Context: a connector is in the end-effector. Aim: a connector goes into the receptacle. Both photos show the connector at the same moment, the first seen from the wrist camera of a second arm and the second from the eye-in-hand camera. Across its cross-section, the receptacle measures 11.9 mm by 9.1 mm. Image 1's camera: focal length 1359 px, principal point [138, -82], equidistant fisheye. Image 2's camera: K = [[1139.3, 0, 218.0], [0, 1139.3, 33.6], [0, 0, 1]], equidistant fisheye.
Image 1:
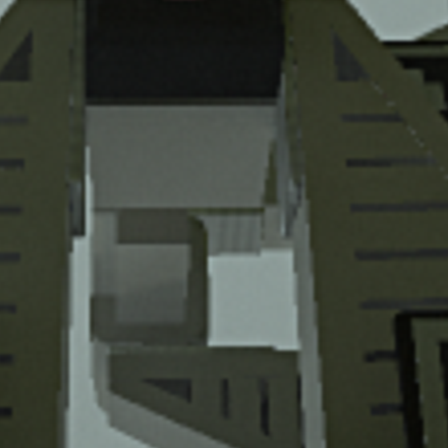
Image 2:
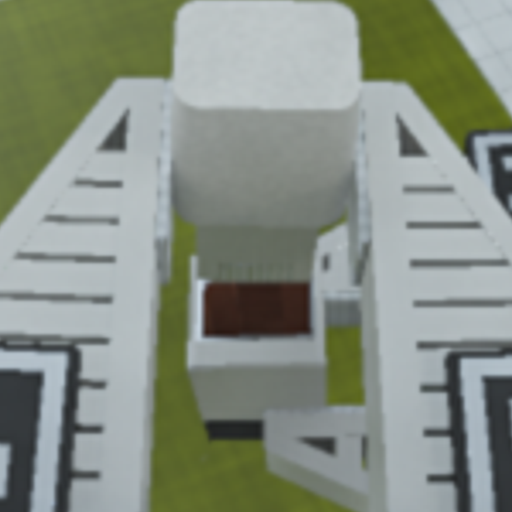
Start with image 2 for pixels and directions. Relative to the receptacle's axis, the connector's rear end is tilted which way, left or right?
Right

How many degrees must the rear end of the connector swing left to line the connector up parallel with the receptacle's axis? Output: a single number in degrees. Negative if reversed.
6

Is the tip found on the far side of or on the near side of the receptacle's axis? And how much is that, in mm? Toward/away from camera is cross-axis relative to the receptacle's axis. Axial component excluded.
2 mm to the far side

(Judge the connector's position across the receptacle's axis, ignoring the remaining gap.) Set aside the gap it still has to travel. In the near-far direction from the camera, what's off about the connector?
It's too far from the camera.

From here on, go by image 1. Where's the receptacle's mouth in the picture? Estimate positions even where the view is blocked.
[175, 135]

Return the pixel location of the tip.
[152, 189]

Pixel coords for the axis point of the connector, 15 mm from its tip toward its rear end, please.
[150, 274]

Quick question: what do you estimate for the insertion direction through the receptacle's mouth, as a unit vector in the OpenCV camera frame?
[0.00, -0.65, -0.76]

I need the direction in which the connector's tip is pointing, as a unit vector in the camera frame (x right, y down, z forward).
[0.01, -0.73, -0.69]

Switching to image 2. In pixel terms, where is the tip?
[254, 254]

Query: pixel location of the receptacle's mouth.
[256, 308]

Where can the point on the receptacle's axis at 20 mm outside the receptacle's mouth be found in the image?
[242, 214]

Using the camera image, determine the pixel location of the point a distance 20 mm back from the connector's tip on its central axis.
[261, 143]

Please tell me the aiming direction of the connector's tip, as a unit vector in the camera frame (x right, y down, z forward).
[-0.01, 0.65, 0.76]

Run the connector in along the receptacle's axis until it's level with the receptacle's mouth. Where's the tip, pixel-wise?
[259, 292]

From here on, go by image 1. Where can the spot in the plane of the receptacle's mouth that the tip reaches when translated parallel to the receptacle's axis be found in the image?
[153, 139]
